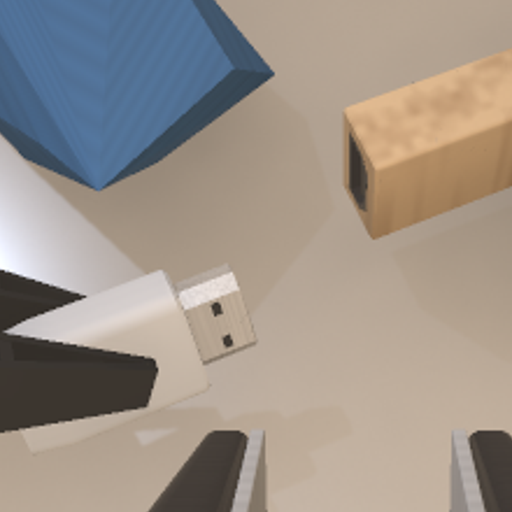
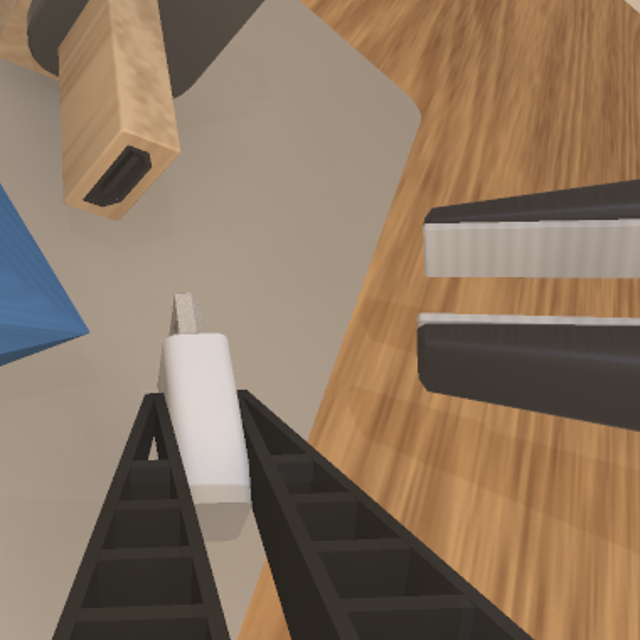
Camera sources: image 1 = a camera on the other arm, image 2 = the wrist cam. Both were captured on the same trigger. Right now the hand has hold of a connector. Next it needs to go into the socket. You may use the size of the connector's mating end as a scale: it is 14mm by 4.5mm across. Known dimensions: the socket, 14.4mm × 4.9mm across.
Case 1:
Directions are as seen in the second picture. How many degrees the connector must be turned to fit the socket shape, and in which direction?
30° clockwise

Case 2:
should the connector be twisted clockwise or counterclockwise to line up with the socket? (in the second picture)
clockwise

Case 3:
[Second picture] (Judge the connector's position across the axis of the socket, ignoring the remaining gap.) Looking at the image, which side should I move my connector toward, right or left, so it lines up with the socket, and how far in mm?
Left, 8.5 mm

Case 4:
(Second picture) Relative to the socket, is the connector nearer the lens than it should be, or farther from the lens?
Farther

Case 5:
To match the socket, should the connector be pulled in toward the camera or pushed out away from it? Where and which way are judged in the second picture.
Pulled in

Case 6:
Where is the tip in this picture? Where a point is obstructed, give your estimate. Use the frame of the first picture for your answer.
x=245, y=307

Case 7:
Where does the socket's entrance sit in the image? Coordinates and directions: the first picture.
x=357, y=177

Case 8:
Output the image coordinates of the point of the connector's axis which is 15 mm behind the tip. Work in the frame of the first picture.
x=150, y=344

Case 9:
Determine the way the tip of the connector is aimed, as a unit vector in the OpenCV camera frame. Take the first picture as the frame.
[0.91, -0.36, 0.20]

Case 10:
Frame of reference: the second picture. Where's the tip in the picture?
x=184, y=315

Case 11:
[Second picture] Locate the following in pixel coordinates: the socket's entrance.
x=120, y=179

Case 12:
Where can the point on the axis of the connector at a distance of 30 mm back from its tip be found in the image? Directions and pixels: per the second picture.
x=207, y=482

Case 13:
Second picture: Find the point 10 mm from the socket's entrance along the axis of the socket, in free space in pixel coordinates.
x=124, y=221

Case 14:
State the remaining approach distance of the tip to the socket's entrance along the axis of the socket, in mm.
24.3 mm

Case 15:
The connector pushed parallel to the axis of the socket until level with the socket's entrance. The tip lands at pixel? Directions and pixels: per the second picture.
x=169, y=208

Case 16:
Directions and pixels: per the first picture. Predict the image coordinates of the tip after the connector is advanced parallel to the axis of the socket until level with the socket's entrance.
x=391, y=250

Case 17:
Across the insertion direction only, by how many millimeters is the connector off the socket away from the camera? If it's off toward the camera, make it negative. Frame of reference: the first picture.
-3.5 mm

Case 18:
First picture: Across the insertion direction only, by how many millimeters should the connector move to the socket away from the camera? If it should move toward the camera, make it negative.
+3.5 mm
